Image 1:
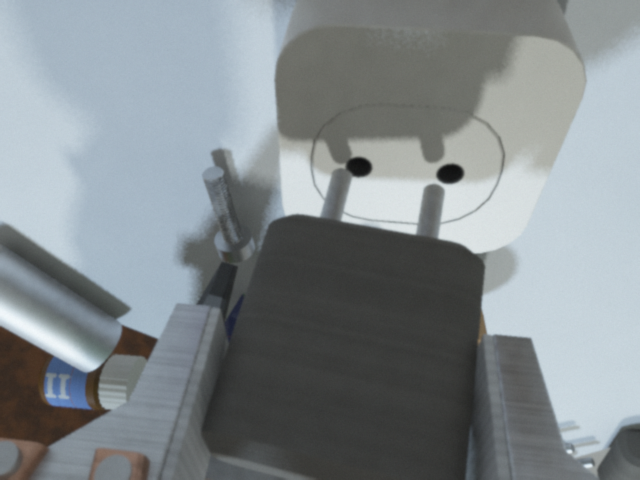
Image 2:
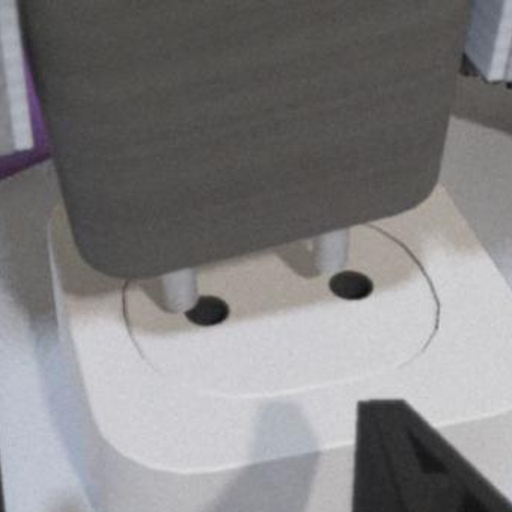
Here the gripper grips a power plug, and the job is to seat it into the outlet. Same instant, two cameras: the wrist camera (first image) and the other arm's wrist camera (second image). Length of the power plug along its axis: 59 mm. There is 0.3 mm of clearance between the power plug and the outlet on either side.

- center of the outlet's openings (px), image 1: (404, 170)
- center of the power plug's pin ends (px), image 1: (388, 180)
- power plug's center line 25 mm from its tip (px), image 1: (365, 288)
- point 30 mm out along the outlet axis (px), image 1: (403, 284)
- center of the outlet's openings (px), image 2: (279, 297)
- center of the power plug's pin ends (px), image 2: (255, 279)
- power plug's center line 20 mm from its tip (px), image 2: (252, 173)
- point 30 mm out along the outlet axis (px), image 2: (296, 90)
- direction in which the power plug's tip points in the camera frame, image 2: [0.08, 0.51, 0.86]
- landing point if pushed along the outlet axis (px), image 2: (254, 301)
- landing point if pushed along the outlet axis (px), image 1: (388, 169)
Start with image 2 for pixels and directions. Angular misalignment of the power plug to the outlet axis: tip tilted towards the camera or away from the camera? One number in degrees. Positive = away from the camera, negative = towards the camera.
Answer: 13.5
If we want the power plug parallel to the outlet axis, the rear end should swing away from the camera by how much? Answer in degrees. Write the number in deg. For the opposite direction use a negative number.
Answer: 13.5
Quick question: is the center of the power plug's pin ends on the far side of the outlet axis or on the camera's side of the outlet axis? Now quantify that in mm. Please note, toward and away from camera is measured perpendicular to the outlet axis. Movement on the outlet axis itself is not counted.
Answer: 1.0 mm to the camera's side
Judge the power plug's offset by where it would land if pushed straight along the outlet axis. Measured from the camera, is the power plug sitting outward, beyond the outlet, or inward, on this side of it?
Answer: Inward
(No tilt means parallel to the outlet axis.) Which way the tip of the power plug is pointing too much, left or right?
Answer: It points too much to the right.
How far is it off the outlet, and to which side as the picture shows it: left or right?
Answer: 3.1 mm to the left
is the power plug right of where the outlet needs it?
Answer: no
